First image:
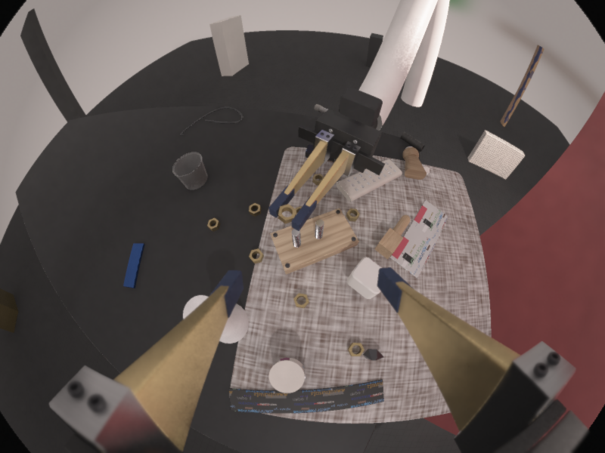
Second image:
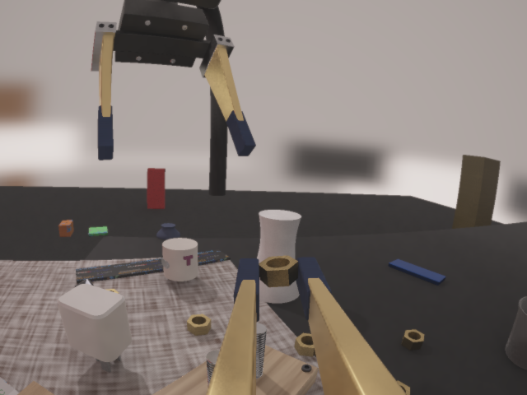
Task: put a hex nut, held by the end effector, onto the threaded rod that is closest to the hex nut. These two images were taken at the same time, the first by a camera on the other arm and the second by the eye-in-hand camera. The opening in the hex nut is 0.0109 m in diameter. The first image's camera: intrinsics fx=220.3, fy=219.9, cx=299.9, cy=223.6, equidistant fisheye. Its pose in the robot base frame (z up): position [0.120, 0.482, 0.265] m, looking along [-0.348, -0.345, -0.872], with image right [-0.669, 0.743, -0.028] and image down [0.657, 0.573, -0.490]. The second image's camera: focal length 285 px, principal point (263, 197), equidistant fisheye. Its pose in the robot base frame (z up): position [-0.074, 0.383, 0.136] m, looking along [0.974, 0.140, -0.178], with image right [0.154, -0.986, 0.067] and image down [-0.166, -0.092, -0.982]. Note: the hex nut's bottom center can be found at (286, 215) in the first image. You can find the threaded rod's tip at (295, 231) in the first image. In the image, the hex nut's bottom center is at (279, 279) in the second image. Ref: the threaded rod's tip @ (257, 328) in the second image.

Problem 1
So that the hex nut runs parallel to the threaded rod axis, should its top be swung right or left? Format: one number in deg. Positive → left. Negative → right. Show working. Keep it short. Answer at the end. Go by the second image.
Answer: Bottom at (279, 279)
10 mm back along its center line: (277, 259)
If it were straight, that would be at (281, 259)
The difference has a component of 3.7 px left
At about 2.19 px/mm, that's 3.7 / 2.19 = 1.7 mm
Its top leans asin(1.7 / 10) = 10° that way, so its bottom points right
So: -10

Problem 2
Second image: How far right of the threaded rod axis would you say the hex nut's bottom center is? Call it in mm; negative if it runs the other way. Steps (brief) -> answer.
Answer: Bottom at (279, 279), threaded rod at (257, 328)
Gap along the axis ≈ 28.4 mm
Pushed straight on, it lands at (274, 327)
Its miss has a component of 17.2 px right
Scale that way ≈ 1.98 px/mm
Offset = 17.2 / 1.98 = 8.7 mm
So: +8.7

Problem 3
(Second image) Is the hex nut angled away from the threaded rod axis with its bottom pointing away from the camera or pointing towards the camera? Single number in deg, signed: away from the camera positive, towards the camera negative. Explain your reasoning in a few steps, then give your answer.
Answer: If it were straight, the hex nut would be seen about 64° from end-on
It's seen about 63° from end-on
Its top leans 64 - 63 = 1° towards the camera, so its bottom points away from the camera
So: +1

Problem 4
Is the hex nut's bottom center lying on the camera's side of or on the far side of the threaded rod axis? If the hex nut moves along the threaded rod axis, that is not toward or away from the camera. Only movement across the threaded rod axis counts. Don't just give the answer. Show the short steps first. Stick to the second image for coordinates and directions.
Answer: The second image: bottom at (279, 279), threaded rod at (257, 328)
The first image: bottom at (286, 215), threaded rod at (295, 231)
Let g be the gap along the axis, d the offset away from the second image's camera, and s the offset to the right in the second image
s ≈ 8.7 mm
In the second image it looks 23.8 mm out along the axis: 0.8 g + 0.6 d - 0.02 s = 23.8
In the first image it looks 17.0 mm out along the axis: 0.46 g - 0.66 d + 0.6 s = 17.0
Solving: g = 28.5 mm, d = 2.0 mm
So: far side

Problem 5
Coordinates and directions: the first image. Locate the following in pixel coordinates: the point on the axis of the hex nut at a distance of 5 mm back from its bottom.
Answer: (286, 213)

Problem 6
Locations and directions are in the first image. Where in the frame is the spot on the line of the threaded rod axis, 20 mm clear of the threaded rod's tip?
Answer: (295, 223)

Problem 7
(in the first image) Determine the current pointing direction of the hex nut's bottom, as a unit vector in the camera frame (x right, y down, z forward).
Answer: [-0.12, 0.41, 0.91]

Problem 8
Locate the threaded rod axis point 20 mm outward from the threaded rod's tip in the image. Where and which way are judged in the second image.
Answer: (259, 294)

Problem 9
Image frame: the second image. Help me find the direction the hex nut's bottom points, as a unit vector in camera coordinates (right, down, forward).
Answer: [0.10, 0.98, 0.18]

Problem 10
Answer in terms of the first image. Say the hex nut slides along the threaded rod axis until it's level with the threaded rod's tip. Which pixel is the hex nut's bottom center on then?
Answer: (288, 229)

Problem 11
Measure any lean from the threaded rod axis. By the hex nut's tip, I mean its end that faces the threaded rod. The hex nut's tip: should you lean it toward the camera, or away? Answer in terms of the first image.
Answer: toward
